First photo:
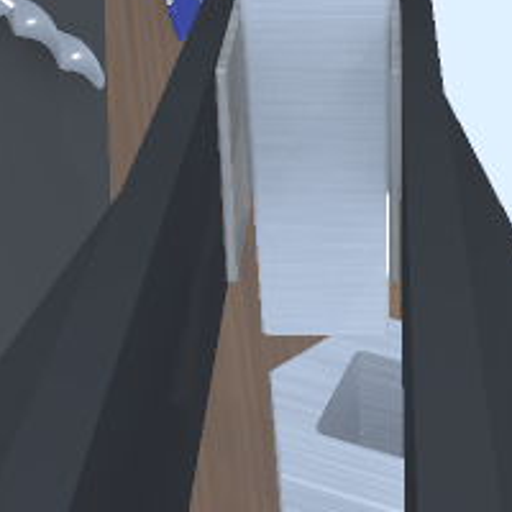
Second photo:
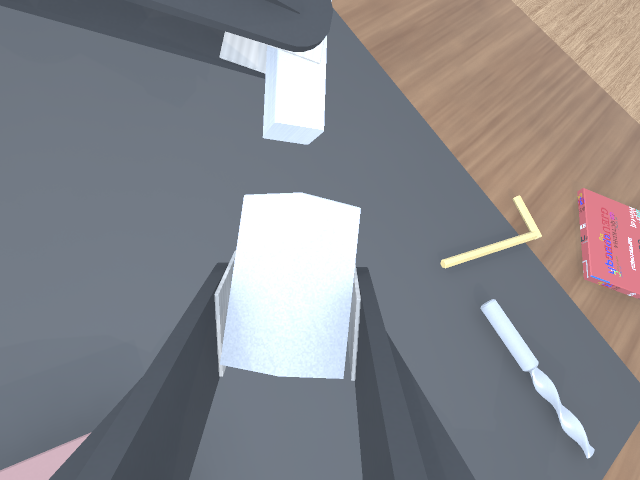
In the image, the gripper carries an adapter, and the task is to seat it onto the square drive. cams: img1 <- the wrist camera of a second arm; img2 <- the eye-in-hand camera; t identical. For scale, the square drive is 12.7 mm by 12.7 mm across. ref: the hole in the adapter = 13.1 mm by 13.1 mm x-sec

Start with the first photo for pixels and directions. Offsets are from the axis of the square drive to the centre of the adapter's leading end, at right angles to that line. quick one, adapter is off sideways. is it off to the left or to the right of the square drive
to the right
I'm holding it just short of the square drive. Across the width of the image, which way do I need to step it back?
To the left.
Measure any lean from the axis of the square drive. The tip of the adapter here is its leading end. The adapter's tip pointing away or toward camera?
away
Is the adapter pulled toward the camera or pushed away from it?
pushed
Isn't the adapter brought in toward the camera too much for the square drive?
No
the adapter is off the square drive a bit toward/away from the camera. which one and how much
away, 1.2 mm
